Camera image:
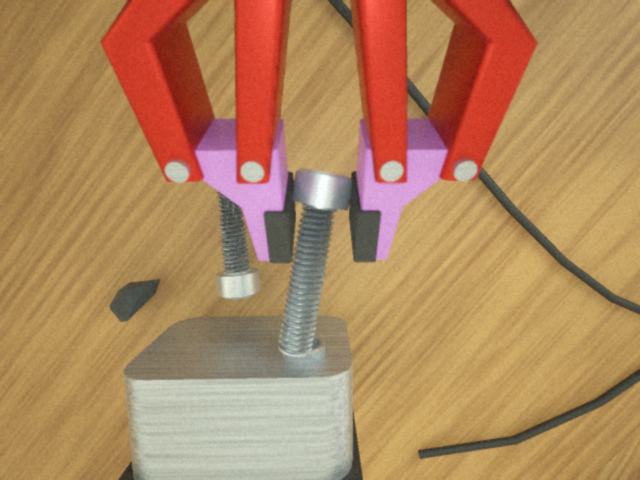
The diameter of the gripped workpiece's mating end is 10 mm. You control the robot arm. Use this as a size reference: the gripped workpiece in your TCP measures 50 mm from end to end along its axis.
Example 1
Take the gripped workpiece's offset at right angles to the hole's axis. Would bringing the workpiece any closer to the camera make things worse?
Yes
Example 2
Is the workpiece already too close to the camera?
Yes
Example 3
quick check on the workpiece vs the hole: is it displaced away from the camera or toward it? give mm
toward the camera, 6.5 mm
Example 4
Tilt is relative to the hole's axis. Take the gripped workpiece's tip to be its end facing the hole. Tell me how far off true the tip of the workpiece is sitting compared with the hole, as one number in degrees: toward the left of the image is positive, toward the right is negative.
11°
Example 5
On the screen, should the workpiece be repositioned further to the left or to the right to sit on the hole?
It should be repositioned further to the right.
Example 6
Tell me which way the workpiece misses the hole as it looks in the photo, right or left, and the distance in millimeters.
Left, 2.8 millimeters
